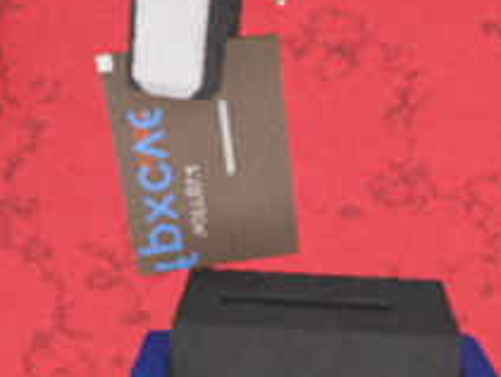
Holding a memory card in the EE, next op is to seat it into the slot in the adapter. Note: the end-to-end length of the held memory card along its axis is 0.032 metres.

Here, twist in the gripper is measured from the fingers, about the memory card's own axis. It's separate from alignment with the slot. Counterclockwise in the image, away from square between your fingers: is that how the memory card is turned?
Yes

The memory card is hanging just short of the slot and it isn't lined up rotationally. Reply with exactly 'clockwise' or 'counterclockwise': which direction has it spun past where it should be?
counterclockwise

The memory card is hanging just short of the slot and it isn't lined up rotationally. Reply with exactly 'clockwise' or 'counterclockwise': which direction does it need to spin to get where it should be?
clockwise

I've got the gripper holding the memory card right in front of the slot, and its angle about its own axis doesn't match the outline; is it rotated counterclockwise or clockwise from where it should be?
It's rotated 9.5° counterclockwise from where it should be.

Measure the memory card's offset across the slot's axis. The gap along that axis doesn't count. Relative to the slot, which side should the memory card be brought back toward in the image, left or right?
Right

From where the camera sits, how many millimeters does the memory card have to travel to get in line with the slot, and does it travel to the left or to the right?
12 mm, to the right

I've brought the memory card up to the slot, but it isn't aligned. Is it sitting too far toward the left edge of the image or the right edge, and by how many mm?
The left edge, 12 mm

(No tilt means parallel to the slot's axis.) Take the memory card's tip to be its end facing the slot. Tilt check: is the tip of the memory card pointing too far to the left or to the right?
right

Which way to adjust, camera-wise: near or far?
Near.

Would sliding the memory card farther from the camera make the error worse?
Yes
